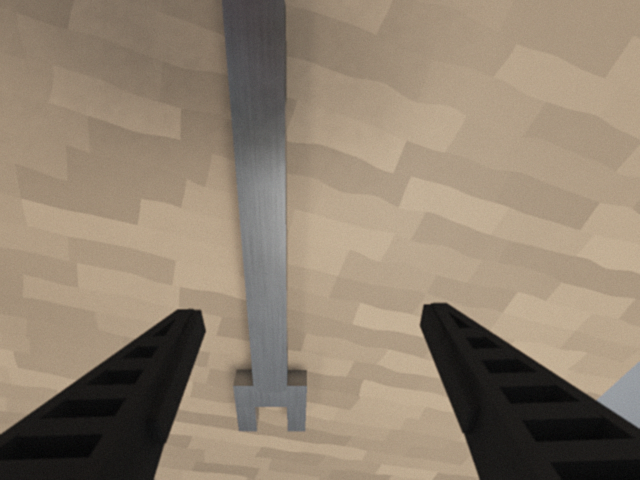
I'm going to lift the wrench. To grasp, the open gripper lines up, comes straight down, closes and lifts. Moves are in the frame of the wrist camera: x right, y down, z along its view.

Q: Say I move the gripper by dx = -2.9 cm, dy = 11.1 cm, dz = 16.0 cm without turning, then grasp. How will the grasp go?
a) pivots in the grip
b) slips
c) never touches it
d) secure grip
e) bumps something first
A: a

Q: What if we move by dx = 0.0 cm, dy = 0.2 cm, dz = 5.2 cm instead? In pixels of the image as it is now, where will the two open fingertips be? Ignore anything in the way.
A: (246, 296) and (384, 293)
